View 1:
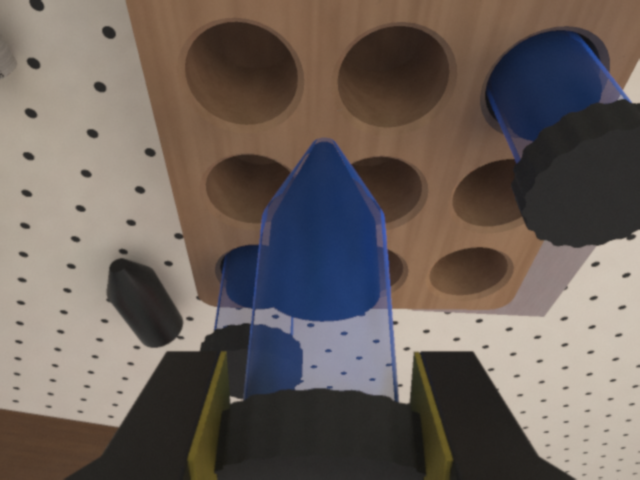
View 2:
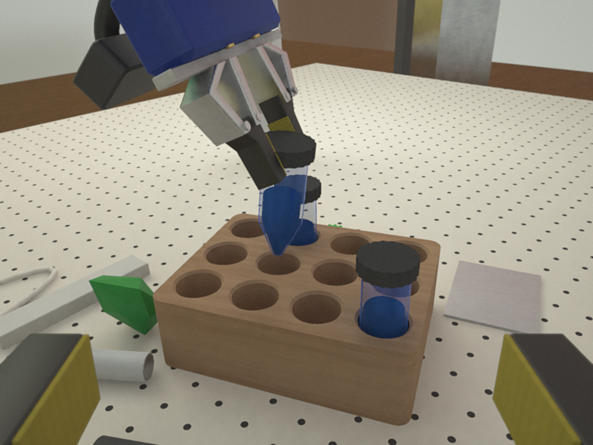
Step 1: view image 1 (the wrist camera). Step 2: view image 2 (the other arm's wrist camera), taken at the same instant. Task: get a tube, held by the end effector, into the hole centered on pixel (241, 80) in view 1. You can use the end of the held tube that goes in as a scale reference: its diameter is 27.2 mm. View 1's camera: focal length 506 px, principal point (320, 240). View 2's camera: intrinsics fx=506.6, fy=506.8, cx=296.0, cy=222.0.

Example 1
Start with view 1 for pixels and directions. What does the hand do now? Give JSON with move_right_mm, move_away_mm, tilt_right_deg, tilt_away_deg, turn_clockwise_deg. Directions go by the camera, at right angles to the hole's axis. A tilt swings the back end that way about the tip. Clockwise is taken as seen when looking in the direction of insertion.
{"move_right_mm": -22.2, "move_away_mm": -5.3, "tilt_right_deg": 1, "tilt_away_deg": -7, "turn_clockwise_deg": 0}

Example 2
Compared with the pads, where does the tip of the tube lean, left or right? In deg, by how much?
0.8° right

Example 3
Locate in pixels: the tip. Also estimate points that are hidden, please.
(324, 147)

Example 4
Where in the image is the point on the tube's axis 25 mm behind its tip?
(323, 227)

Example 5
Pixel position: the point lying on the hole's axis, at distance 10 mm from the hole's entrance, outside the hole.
(237, 101)

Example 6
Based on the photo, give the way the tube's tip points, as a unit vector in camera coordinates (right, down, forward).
[0.01, -0.81, 0.59]

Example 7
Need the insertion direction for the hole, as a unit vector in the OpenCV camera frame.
[-0.01, -0.73, 0.68]

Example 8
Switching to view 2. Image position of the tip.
(277, 253)

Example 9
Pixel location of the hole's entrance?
(255, 294)

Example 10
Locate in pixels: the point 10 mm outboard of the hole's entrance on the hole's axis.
(254, 280)

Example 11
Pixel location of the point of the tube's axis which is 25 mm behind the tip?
(280, 219)

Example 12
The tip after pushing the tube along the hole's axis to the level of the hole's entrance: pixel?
(278, 277)

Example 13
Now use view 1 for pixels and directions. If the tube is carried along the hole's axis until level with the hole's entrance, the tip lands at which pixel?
(323, 106)
